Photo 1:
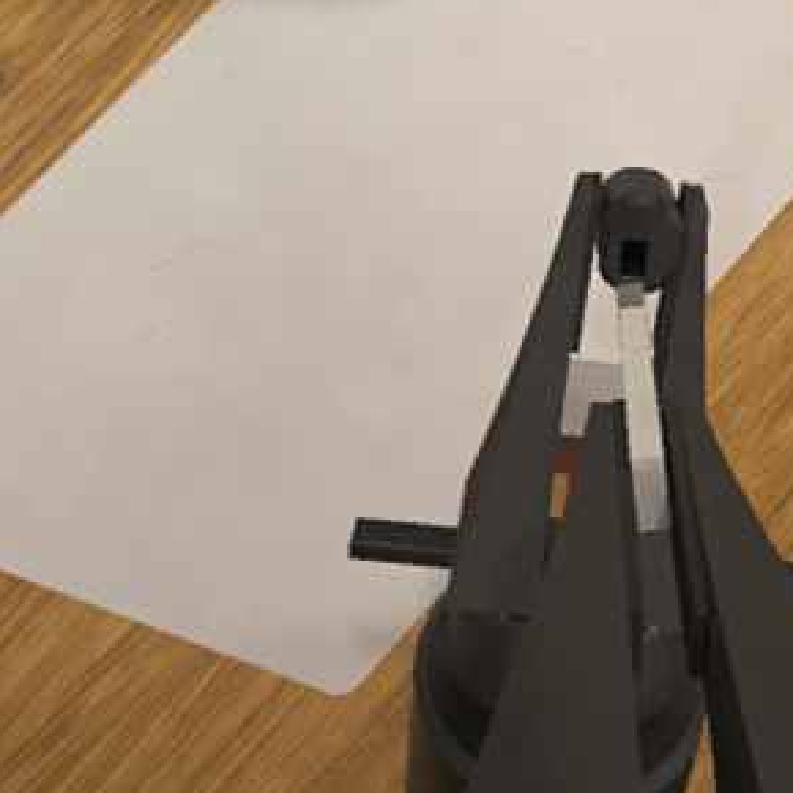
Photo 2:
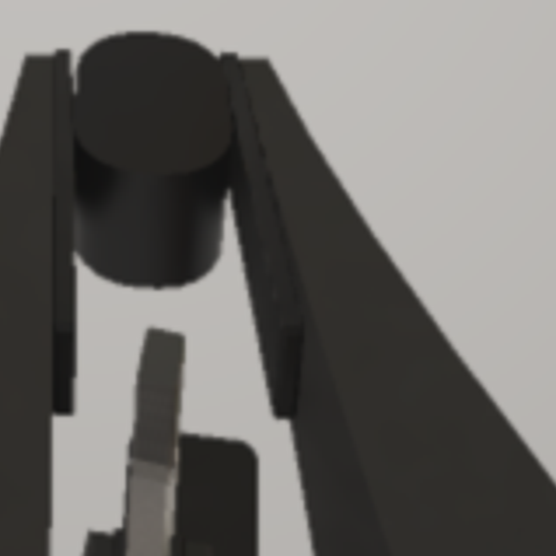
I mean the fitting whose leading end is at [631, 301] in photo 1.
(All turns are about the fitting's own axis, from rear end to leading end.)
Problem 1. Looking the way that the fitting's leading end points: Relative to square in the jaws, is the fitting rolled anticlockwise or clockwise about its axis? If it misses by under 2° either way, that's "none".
anticlockwise

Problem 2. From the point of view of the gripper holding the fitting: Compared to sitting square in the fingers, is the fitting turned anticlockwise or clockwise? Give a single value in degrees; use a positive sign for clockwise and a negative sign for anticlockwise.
-7

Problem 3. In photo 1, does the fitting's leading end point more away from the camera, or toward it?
away

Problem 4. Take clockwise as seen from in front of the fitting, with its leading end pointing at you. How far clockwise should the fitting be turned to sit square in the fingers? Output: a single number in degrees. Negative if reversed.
-7
